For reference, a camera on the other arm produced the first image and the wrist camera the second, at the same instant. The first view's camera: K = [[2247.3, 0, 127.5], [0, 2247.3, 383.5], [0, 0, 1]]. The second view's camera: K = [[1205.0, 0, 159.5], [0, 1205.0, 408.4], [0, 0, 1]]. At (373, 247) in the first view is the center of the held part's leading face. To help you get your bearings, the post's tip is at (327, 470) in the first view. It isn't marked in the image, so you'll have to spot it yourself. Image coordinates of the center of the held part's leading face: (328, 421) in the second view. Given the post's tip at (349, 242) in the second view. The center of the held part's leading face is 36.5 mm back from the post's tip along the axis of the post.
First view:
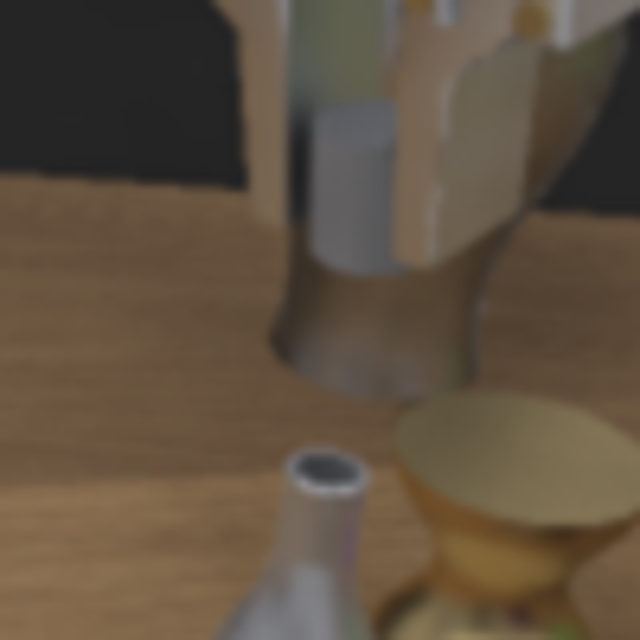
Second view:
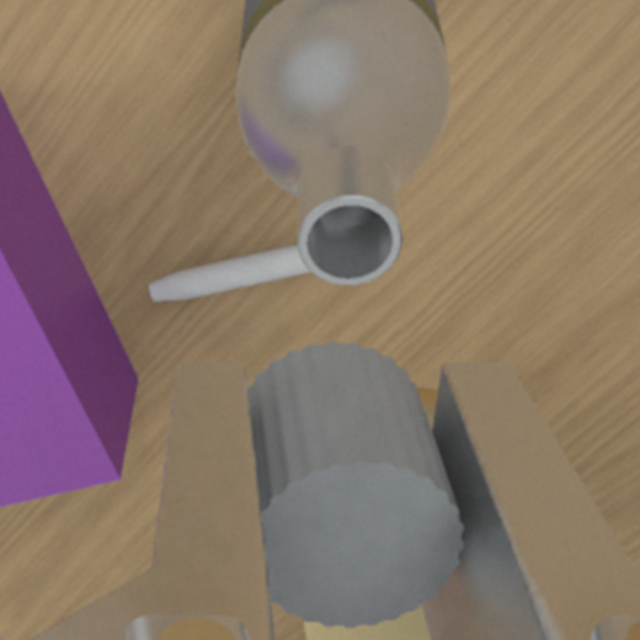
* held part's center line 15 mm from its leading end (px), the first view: (376, 142)
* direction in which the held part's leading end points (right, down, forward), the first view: [0.03, 0.88, 0.48]
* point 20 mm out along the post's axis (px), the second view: (355, 344)
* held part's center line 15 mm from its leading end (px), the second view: (351, 527)
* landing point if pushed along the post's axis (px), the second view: (324, 217)
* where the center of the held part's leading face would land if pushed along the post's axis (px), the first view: (333, 485)
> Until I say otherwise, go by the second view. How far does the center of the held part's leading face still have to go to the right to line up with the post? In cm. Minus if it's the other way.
0.3
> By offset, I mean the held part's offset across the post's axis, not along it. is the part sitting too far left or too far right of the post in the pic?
too far left
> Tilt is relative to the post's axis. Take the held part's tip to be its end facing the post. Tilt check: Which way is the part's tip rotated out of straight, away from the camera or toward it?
The tip is rotated 5° away from the camera.
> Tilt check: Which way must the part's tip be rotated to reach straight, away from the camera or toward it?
The tip must be rotated 5° toward the camera.
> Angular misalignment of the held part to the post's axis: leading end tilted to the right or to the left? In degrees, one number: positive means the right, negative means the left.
-6
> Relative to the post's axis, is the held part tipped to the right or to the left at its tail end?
right
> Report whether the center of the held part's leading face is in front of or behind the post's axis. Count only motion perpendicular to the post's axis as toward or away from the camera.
in front
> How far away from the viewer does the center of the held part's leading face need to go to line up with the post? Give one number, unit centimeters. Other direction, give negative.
0.3
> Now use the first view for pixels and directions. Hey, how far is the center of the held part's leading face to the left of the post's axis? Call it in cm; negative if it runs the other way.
-0.1
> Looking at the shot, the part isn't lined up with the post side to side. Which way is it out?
Right
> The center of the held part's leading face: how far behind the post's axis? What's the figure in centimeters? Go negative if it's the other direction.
-0.4
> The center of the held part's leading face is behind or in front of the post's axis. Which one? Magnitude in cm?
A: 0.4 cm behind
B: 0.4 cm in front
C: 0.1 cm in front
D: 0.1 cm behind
B
